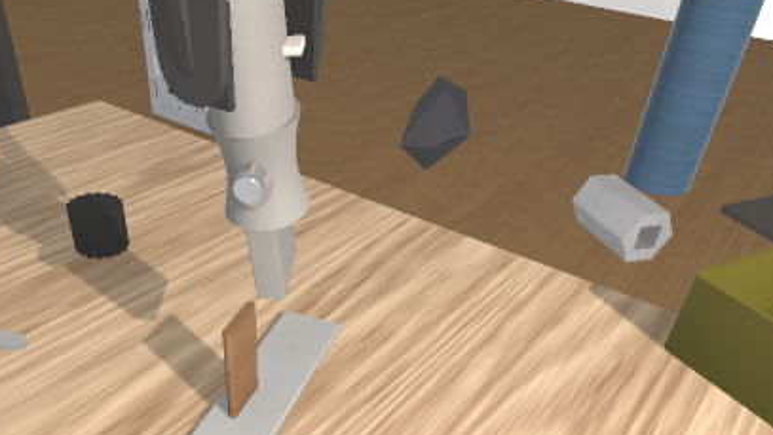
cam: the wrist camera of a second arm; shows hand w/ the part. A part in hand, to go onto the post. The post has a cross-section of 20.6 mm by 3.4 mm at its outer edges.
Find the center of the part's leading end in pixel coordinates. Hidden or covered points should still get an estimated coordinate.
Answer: (278, 273)
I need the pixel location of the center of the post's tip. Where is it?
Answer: (239, 316)
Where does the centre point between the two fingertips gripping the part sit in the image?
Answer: (246, 87)
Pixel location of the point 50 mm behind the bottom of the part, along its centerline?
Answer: (254, 116)
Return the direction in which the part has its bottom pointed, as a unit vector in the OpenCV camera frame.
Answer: [0.05, 0.69, 0.72]
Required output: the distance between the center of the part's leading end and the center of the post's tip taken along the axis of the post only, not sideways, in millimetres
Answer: 19.3 mm
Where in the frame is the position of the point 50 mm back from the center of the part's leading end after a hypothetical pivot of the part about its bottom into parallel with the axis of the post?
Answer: (277, 109)
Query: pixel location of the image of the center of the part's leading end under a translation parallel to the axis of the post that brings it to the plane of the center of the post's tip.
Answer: (278, 324)
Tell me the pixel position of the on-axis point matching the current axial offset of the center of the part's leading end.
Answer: (236, 266)
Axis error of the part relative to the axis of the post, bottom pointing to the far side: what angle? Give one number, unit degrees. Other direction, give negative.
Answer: +5
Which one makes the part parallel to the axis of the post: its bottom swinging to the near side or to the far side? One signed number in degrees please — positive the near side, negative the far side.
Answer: +5
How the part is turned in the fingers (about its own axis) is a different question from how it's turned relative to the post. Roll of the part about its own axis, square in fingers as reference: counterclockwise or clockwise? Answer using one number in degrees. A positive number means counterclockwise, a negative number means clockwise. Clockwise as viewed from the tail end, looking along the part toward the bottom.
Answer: +29
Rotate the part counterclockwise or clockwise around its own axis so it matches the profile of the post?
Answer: Clockwise
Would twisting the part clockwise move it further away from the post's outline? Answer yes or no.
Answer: No
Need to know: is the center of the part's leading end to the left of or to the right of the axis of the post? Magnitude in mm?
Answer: Right, 12.8 mm
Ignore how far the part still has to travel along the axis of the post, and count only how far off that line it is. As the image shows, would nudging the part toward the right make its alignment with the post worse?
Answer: Yes
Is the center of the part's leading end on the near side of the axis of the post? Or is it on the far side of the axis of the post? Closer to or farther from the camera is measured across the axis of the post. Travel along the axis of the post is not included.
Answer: Near side
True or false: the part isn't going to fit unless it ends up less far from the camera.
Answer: False
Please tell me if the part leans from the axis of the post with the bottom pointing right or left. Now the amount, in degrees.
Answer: Right, 7°
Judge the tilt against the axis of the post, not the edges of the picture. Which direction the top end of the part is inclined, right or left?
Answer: It is inclined to the left.
